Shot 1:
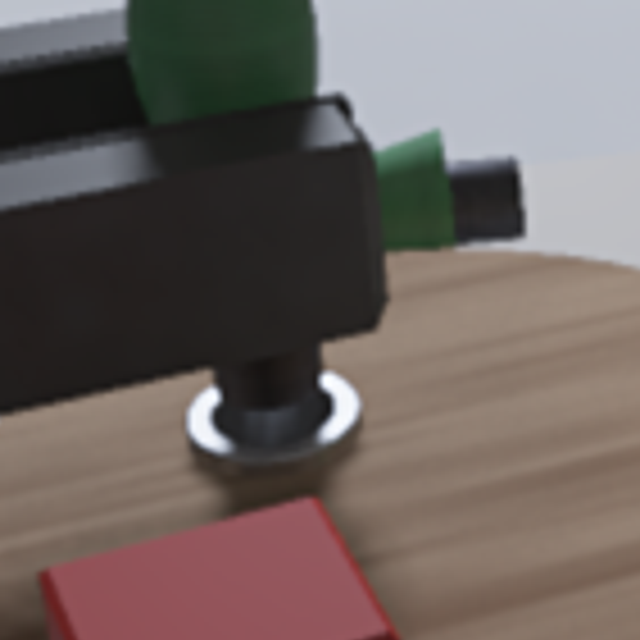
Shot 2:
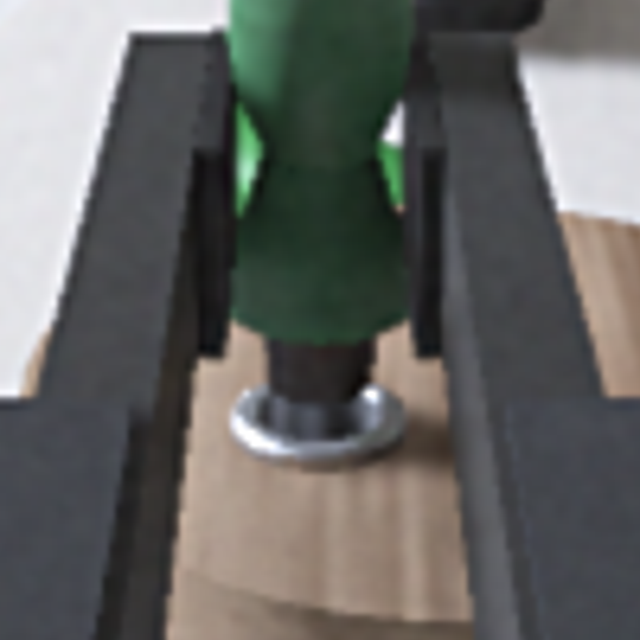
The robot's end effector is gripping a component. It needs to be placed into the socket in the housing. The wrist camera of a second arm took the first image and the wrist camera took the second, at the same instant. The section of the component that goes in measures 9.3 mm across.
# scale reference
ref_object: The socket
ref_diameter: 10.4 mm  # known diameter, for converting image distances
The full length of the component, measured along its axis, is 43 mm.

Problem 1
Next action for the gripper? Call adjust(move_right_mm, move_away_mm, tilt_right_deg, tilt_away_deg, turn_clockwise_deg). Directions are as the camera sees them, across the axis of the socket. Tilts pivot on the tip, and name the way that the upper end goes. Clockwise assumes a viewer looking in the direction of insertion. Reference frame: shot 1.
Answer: adjust(0.0, 0.0, 0, 0, 0)

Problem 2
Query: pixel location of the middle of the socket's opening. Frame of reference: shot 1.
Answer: [273, 411]

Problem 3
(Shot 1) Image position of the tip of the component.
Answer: [269, 383]

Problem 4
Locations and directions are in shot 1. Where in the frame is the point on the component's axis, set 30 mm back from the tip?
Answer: [227, 61]

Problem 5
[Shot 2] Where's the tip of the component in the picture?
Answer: [320, 381]

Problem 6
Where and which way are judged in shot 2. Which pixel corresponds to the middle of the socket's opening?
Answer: [320, 410]

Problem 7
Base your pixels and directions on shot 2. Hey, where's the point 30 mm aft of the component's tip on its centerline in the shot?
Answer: [320, 45]

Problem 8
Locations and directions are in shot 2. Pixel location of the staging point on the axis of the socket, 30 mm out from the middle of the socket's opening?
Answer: [320, 79]

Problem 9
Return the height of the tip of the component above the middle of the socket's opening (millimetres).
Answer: 2.8 mm

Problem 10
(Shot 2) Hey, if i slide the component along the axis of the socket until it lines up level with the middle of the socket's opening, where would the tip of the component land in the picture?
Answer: [320, 410]

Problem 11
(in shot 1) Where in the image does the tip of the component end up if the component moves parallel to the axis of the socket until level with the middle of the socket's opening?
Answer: [273, 411]

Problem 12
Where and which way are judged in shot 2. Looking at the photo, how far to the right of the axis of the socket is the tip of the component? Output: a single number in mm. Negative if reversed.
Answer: 0.0
